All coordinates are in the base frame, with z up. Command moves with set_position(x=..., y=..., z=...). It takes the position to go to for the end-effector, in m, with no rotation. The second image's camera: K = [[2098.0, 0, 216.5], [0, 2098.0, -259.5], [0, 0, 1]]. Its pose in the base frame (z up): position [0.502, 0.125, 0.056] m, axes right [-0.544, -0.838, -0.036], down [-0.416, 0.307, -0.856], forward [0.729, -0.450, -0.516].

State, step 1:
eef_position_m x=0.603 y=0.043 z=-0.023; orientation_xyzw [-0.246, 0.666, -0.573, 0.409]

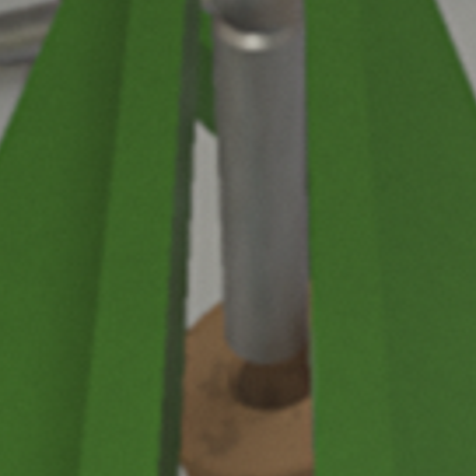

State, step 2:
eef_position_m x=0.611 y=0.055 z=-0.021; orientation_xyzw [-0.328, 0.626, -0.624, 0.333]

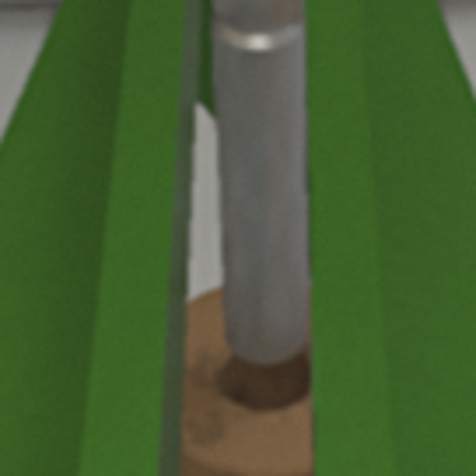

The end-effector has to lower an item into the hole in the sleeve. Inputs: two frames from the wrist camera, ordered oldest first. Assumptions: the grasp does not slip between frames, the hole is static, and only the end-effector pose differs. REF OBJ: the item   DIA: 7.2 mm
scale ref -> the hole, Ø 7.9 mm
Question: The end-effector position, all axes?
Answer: x=0.611 y=0.055 z=-0.021

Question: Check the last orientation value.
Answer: [-0.328, 0.626, -0.624, 0.333]

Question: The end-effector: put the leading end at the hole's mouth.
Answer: set_position(x=0.611, y=0.055, z=-0.025)

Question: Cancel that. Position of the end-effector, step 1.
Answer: x=0.603 y=0.043 z=-0.023
